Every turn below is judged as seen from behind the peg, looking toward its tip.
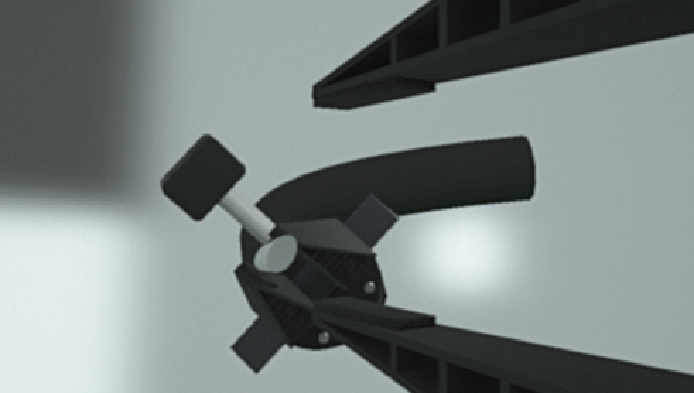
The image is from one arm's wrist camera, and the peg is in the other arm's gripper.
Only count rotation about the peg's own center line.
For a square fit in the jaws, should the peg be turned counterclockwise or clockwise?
counterclockwise
